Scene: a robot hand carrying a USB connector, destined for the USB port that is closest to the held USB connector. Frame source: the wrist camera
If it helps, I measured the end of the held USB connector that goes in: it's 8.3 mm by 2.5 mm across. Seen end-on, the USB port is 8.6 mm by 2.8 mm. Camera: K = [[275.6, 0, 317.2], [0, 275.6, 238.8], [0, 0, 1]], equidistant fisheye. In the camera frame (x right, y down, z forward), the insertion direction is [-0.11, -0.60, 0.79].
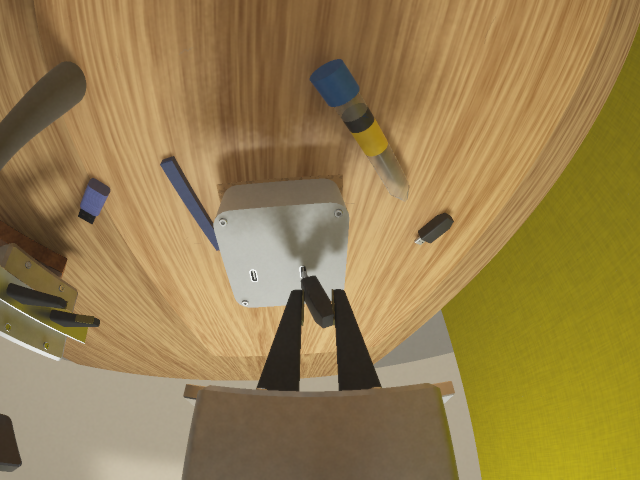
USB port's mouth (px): [303, 272]
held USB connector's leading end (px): [303, 276]
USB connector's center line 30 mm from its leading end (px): [326, 318]
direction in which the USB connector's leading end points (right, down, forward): [-0.38, -0.54, 0.75]
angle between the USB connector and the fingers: 22 degrees
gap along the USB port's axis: 2.4 mm
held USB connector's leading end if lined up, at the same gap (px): [303, 275]
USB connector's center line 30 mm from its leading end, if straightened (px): [308, 322]
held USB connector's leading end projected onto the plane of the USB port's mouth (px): [303, 273]

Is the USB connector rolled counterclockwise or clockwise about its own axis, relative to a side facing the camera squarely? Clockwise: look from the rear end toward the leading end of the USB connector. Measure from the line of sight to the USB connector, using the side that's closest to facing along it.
clockwise

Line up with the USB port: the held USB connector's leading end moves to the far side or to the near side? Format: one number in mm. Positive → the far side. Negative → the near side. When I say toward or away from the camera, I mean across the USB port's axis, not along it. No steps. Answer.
-0.9

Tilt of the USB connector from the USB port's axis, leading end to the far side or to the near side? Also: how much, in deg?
far side, 1 degree

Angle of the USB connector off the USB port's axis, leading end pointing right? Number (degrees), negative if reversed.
-16

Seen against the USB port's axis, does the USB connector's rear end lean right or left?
right
